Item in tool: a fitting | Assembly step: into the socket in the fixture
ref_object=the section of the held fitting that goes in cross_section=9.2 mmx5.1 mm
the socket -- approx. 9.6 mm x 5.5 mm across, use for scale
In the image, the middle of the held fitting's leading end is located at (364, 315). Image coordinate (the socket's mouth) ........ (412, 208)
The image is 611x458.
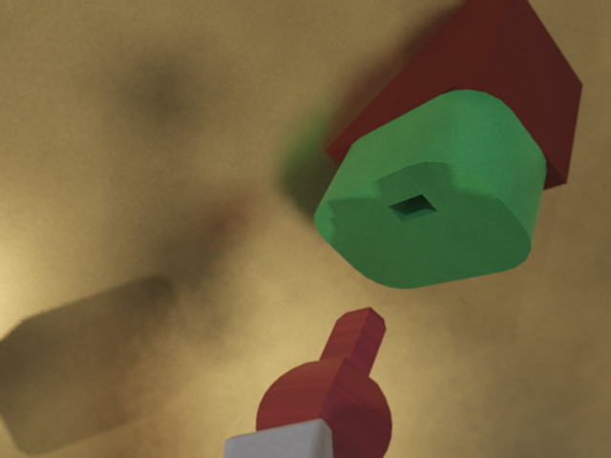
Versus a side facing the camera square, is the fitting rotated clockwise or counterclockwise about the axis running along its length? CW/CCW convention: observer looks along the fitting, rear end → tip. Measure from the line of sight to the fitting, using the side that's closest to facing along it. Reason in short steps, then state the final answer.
Across its tip, its midline runs from (357, 309) to (371, 321)
Square to the camera, that would run from (355, 311) to (373, 319)
So it's rolled about 34° clockwise
=> Clockwise

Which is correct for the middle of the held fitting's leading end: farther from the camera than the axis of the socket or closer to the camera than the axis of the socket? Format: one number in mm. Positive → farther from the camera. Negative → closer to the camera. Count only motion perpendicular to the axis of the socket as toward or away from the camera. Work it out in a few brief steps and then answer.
Tip at (364, 315), socket at (412, 208)
Gap along the axis ≈ 26.2 mm
Pushed straight in, it lands at (403, 218)
Its miss has a component of 12.3 px farther from the camera
Scale that way ≈ 2.94 px/mm
Offset = 12.3 / 2.94 = 4.2 mm
=> 4.2

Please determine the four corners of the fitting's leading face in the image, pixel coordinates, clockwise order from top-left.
(345, 312), (370, 306), (383, 318), (359, 323)

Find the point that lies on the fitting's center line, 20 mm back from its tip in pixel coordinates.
(325, 410)

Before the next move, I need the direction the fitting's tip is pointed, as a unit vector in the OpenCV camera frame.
[0.40, -0.72, 0.57]

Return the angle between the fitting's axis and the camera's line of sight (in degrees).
61 degrees

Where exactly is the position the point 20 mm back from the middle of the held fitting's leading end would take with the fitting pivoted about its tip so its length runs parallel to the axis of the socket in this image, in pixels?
(325, 411)

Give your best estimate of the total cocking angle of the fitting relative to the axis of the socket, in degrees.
1 degree
